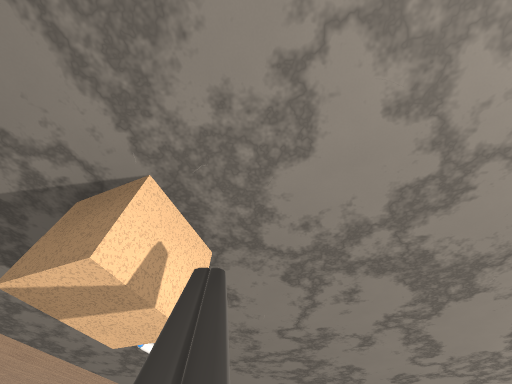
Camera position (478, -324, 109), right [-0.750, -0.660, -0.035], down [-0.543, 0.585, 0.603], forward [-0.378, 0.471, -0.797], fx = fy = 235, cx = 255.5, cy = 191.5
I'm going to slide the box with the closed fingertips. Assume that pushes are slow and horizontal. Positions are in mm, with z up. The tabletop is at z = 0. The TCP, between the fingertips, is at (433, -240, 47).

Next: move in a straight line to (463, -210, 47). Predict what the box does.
It slides, and turns counterclockwise by about 20° (seen from above).

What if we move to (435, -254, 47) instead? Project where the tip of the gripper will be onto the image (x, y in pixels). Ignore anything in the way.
(227, 256)

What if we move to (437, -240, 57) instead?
(199, 291)
